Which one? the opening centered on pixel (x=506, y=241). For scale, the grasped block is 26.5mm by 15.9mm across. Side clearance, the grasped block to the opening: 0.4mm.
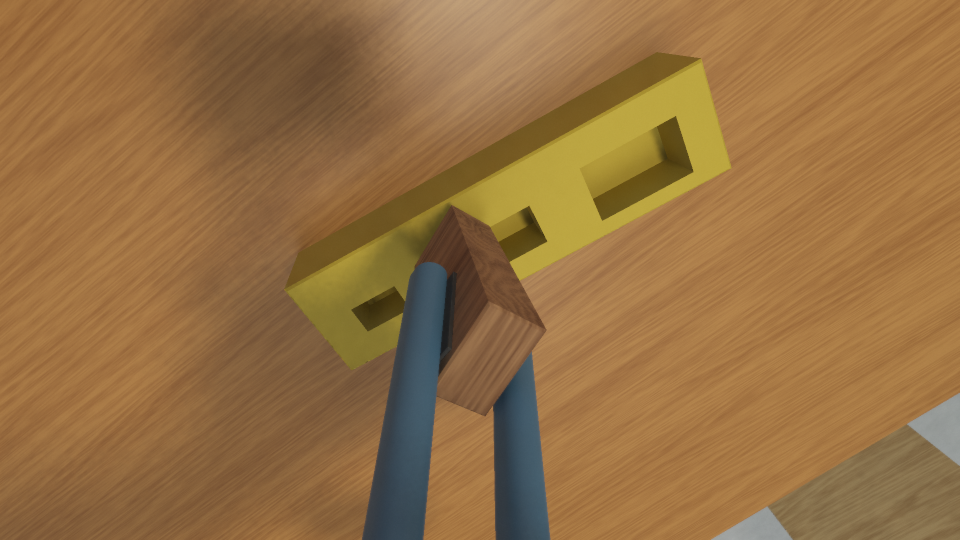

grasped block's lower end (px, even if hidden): (451, 245)
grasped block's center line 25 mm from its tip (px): (459, 272)
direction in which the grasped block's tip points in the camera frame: [-0.16, -0.39, 0.91]
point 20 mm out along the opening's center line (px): (517, 263)
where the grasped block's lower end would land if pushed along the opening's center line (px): (450, 241)
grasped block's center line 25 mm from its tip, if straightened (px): (459, 276)
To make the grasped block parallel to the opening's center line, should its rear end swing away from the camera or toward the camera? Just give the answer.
away
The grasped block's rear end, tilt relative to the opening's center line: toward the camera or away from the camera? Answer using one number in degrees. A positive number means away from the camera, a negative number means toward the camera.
-3
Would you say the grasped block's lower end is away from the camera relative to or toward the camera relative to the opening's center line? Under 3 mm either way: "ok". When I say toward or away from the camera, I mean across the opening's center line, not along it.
toward
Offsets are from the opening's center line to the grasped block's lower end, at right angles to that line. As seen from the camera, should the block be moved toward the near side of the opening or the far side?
far
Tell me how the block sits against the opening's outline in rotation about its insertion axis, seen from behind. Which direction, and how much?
Counterclockwise, 30 degrees
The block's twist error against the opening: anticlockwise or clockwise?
The twist error is anticlockwise.
